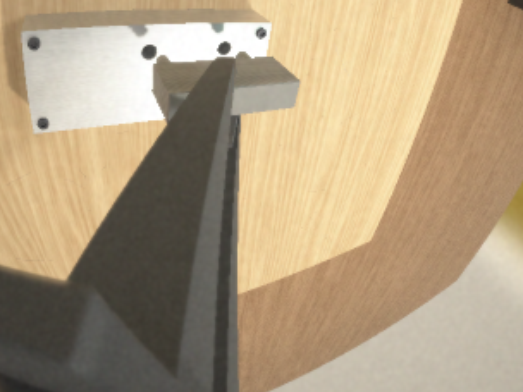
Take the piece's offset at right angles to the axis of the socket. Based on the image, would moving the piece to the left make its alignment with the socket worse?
No
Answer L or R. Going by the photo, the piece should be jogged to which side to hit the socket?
L
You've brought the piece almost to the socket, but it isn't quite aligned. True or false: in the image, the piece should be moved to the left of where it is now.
True
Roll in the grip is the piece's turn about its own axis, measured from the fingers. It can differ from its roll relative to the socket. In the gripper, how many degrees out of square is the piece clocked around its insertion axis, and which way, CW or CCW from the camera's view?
13° CW
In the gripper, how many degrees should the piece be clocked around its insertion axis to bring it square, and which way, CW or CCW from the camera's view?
13° CCW
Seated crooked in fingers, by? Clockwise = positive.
+13°
